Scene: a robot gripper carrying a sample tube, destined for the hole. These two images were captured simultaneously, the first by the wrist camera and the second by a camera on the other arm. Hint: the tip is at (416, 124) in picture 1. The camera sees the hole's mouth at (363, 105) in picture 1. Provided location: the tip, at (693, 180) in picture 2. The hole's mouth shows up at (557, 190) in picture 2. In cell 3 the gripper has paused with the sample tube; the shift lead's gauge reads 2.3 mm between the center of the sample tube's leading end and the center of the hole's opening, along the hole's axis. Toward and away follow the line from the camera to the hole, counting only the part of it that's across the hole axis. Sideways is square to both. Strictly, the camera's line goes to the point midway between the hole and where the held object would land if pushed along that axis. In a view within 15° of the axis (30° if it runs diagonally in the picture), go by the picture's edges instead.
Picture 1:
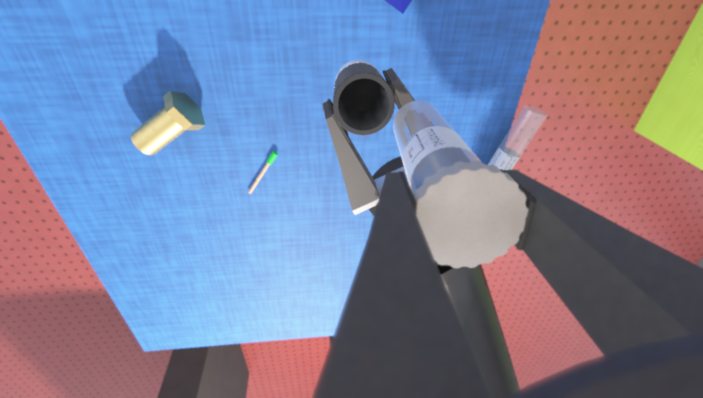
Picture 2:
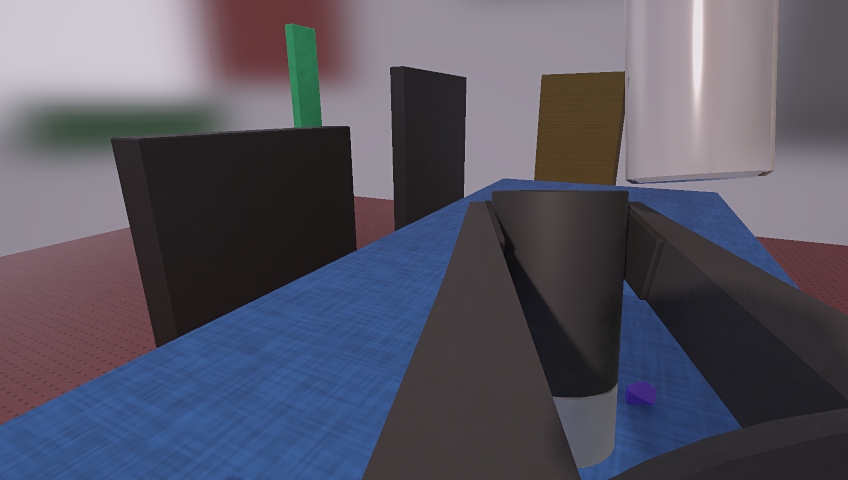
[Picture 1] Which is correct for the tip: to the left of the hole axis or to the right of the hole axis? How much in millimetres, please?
21.7 mm right

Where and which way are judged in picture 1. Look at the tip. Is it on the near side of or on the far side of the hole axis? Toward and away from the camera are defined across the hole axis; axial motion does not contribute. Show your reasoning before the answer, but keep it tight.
Picture 1: tip at (416, 124), hole at (363, 105)
Picture 2: tip at (693, 180), hole at (557, 190)
Let g be the gap along the axis, d the offset away from picture 1's camera, and s the offset to the right in picture 1
s ≈ 21.7 mm
In picture 1 it looks 19.3 mm out along the axis: 0.22 g + 0.95 d - 0.23 s = 19.3
In picture 2 it looks 2.2 mm out along the axis: 1.0 g = 2.2
Solving: g = 2.2 mm, d = 25.1 mm
So: Far side

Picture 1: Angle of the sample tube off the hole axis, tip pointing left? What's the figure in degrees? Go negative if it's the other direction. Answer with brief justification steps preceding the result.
Tip at (416, 124)
50 mm back along its center line: (431, 151)
If it were straight, that would be at (437, 152)
The difference has a component of 5.0 px left
At about 2.21 px/mm, that's 5.0 / 2.21 = 2.3 mm
Its tail end leans asin(2.3 / 50) = 3° that way, so its tip points right
So: -3

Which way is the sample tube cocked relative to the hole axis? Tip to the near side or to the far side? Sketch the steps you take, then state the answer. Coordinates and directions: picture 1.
If it were straight, the sample tube would be seen about 19° from end-on
It's seen about 17° from end-on
Its tail end leans 19 - 17 = 2° to the near side, so its tip points to the far side
So: Far side

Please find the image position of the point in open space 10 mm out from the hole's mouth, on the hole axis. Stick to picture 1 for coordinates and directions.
(364, 109)

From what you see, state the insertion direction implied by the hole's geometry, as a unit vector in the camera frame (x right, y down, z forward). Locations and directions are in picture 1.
[-0.03, -0.45, 0.89]

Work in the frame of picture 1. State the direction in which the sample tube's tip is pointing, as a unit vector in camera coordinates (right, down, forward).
[0.03, -0.45, 0.89]

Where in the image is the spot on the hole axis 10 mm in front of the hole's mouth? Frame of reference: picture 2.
(558, 154)

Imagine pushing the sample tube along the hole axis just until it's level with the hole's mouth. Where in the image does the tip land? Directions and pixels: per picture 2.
(693, 190)

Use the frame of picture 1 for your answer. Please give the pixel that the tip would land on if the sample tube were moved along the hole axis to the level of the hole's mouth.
(415, 123)
